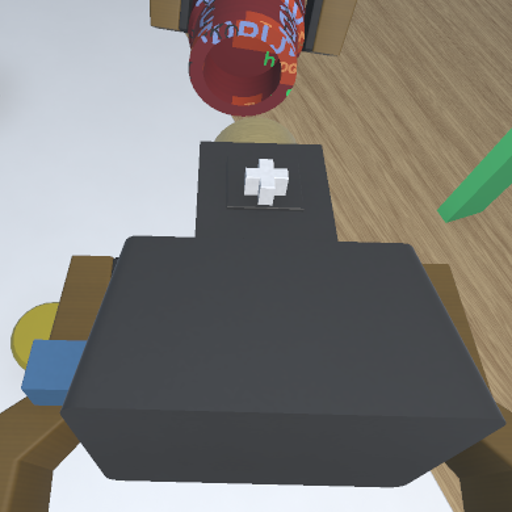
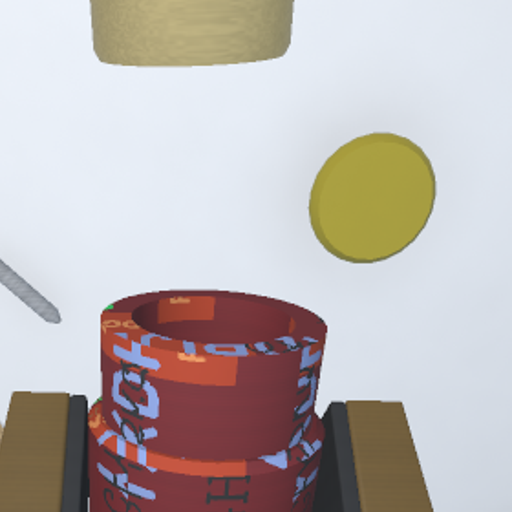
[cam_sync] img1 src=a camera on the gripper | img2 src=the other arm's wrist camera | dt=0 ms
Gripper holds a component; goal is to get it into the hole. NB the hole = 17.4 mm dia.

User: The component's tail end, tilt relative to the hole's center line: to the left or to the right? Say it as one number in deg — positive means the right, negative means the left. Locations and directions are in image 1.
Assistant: 4

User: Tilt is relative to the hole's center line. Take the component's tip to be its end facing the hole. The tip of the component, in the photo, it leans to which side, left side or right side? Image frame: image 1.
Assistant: left

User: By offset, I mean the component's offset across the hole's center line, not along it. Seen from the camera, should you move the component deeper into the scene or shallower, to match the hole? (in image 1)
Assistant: Deeper

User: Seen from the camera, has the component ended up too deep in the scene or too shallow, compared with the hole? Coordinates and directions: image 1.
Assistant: Too shallow

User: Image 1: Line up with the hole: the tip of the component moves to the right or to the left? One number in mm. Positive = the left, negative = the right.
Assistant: 3.9

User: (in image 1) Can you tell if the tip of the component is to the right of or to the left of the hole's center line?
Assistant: Right

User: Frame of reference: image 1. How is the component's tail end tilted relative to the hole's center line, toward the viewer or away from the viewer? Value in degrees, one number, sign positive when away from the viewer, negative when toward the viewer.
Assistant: -8

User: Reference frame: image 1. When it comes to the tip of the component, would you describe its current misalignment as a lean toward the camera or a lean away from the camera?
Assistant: Away

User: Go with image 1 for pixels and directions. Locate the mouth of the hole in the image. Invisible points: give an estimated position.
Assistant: (242, 73)

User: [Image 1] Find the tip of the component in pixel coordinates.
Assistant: (253, 153)

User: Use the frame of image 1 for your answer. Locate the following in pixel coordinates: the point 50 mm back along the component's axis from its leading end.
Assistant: (264, 392)

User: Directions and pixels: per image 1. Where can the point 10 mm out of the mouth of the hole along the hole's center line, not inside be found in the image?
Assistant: (238, 105)

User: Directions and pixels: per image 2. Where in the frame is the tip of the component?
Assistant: (191, 56)

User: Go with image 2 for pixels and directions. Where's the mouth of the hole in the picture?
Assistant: (212, 317)

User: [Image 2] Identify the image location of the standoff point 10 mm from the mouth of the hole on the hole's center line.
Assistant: (220, 219)

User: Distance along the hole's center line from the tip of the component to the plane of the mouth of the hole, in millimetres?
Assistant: 23.8 mm

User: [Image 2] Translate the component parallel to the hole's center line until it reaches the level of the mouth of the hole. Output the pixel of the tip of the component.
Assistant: (177, 320)

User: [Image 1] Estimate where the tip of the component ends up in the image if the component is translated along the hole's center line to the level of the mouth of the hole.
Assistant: (260, 71)

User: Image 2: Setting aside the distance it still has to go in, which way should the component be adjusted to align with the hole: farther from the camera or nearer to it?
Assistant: Farther

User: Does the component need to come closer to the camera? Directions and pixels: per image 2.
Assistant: No.
